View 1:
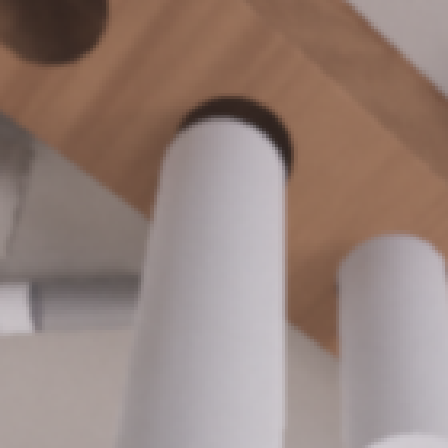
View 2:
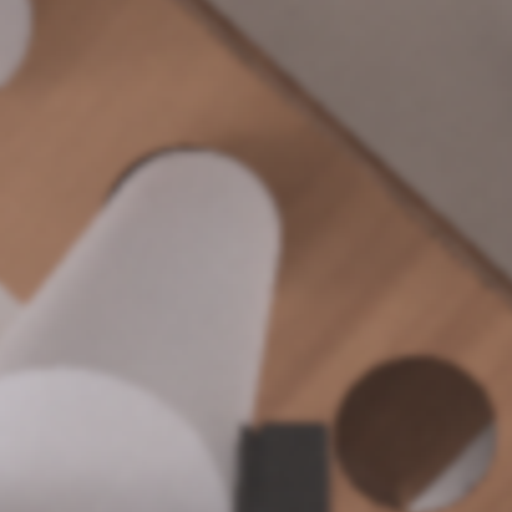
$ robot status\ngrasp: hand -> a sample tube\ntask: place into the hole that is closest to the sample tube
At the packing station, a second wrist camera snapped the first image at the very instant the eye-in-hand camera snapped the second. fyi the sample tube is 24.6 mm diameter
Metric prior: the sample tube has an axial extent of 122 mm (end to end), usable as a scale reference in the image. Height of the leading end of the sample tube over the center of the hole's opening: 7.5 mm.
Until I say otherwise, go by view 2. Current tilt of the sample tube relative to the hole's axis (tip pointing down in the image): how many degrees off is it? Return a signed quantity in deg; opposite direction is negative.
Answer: -1
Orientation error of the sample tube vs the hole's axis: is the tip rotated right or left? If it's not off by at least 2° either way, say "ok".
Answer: ok
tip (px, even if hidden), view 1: (223, 176)
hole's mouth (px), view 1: (233, 155)
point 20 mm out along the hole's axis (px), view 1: (227, 203)
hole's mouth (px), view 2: (185, 231)
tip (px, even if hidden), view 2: (193, 235)
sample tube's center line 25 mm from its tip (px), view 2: (178, 270)
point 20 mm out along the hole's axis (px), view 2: (176, 256)
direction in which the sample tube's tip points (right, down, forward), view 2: [0.04, -0.27, 0.96]
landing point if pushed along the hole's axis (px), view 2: (197, 227)
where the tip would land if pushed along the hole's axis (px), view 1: (225, 159)
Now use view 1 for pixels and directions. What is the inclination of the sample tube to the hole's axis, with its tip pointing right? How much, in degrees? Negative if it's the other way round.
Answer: -1
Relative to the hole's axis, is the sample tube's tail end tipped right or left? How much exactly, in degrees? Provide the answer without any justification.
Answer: 1° right
